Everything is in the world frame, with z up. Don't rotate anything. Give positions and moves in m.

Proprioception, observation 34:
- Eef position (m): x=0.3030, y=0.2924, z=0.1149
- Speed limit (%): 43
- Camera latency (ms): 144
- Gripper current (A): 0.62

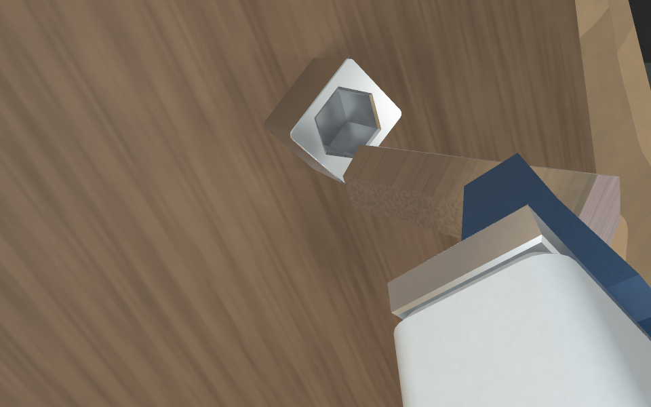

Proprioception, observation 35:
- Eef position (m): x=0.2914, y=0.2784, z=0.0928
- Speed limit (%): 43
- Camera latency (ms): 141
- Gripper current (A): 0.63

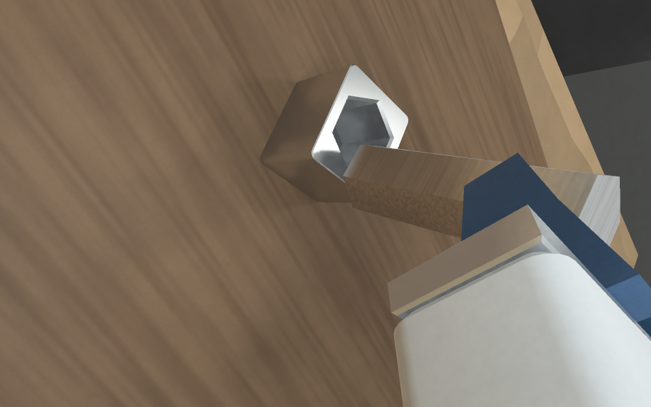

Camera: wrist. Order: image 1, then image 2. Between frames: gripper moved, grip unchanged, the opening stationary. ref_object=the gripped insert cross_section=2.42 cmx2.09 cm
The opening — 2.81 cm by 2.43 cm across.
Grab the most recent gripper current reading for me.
0.63 A
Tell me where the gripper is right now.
x=0.2914, y=0.2784, z=0.0928
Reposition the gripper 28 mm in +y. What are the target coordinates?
x=0.2914, y=0.3064, z=0.0928
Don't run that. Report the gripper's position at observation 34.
x=0.3030, y=0.2924, z=0.1149
